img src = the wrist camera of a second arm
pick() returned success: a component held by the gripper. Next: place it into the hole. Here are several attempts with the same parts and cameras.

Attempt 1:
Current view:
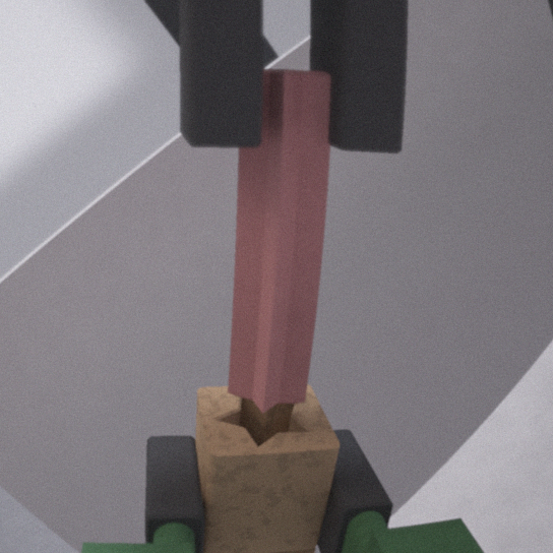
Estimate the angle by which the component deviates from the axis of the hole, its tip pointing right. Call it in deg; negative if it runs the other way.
0.0
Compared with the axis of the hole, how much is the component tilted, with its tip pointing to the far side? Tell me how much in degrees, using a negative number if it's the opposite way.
0.0
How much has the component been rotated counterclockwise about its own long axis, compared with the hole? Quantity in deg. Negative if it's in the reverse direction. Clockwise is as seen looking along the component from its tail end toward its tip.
0.0
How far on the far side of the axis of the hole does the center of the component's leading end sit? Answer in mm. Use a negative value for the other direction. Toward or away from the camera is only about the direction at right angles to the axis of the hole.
0.0
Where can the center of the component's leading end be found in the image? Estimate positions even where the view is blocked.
(267, 394)
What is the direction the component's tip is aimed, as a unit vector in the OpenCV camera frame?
[0.01, 0.93, 0.37]

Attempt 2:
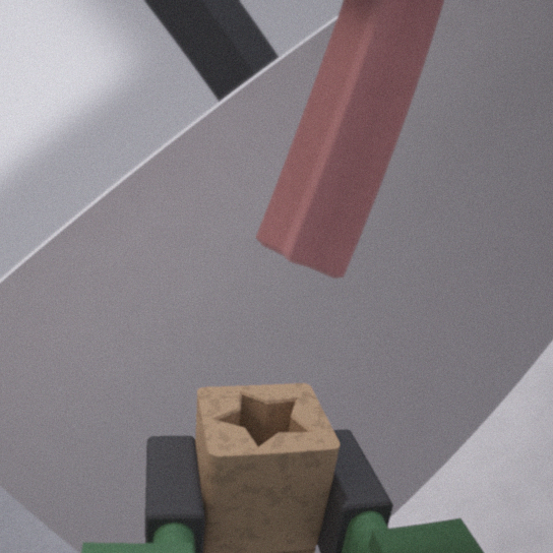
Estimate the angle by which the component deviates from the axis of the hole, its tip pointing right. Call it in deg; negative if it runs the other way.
-18.0
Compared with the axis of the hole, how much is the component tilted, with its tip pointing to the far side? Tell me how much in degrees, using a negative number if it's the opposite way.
-11.1
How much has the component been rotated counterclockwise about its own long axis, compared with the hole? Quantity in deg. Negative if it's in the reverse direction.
-16.4
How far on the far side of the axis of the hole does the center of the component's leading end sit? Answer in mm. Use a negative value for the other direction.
-10.5
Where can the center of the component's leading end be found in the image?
(300, 261)
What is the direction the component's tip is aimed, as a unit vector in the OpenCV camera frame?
[-0.33, 0.91, 0.26]

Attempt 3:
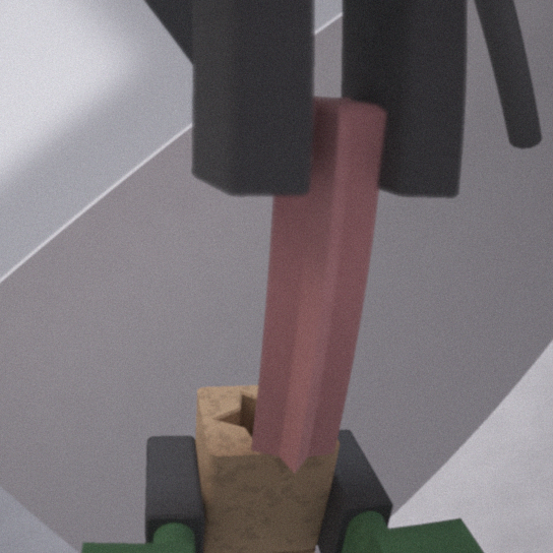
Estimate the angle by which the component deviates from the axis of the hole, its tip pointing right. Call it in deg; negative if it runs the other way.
-0.6
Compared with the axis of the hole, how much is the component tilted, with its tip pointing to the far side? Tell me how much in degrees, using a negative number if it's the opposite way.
4.3
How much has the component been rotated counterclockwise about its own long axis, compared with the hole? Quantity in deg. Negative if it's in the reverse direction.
8.4
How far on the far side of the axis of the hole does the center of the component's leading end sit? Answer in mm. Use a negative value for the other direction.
-10.2
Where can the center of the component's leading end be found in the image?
(291, 446)
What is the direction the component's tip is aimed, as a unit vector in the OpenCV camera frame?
[0.02, 0.90, 0.44]

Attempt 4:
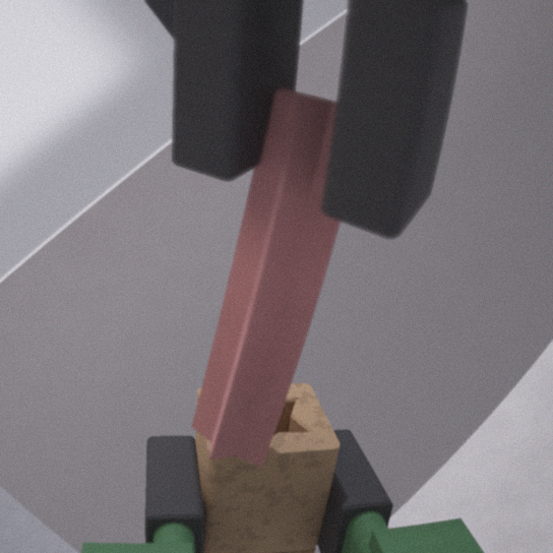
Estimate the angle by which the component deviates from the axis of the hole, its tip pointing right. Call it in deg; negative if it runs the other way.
-10.3
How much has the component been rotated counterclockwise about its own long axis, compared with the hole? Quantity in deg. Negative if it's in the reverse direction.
-21.3
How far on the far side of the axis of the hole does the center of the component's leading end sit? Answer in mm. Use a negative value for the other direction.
-12.2
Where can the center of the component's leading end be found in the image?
(231, 443)
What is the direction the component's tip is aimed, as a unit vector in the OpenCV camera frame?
[-0.17, 0.91, 0.39]

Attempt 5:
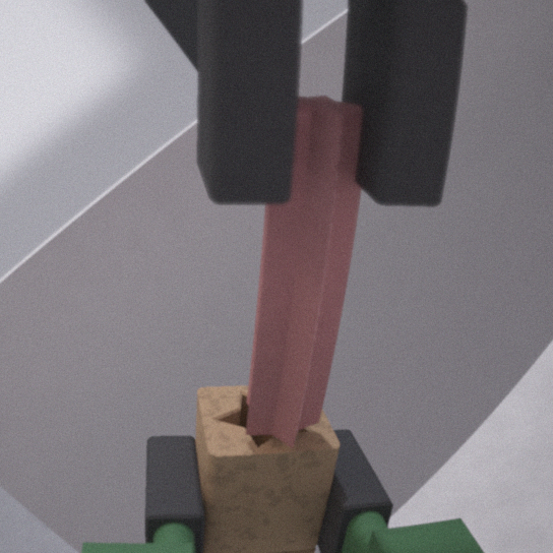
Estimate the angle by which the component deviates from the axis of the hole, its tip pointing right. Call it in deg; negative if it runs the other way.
-1.7
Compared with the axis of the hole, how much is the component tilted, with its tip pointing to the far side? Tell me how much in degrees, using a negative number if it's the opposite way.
8.0
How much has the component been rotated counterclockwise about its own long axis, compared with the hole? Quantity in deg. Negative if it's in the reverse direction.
25.7
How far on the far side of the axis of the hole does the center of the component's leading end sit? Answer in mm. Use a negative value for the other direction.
-3.5
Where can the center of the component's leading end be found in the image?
(278, 423)
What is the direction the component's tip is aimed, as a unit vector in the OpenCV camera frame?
[0.02, 0.87, 0.50]

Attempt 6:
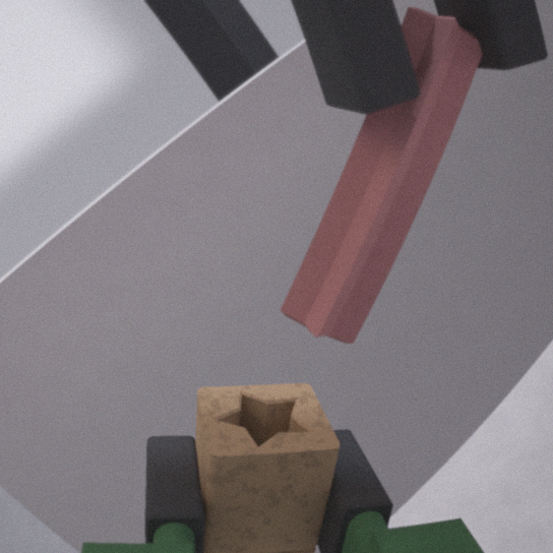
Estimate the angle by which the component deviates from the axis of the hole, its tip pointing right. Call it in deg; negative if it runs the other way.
-19.6
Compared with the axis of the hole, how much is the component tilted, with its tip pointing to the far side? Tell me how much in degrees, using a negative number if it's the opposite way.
-6.6
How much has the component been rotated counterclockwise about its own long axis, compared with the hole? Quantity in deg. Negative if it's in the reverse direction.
0.0
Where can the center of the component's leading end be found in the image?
(315, 326)
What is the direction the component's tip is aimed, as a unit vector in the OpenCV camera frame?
[-0.34, 0.88, 0.34]

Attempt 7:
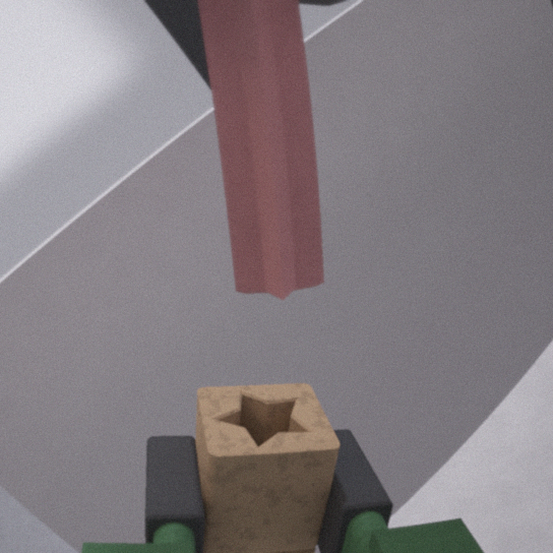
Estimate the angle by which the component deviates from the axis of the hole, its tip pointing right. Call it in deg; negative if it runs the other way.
8.0
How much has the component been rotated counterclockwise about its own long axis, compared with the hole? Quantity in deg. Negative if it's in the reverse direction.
10.2
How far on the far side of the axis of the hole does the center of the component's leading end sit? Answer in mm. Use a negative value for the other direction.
-3.4
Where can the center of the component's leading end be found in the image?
(279, 285)
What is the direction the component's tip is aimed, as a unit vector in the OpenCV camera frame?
[0.15, 0.92, 0.37]

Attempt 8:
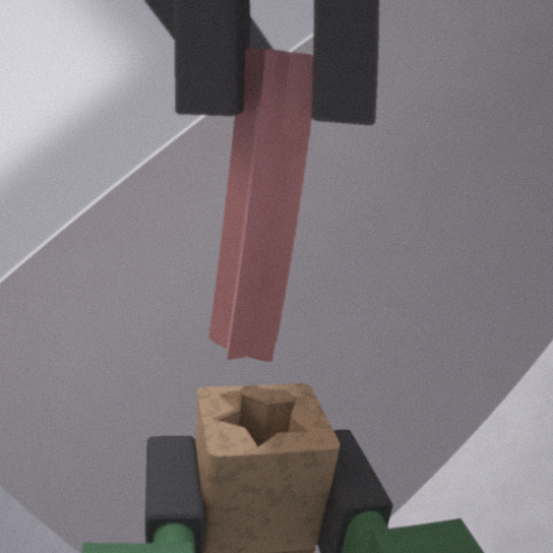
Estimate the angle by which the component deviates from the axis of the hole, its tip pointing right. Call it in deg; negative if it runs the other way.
-4.8
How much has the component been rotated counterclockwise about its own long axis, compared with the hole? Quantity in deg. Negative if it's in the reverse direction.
-19.0
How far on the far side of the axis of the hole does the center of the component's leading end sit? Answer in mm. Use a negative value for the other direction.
10.8
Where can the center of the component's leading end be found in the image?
(244, 348)
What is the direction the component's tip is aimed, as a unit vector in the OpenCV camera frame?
[-0.07, 0.92, 0.38]
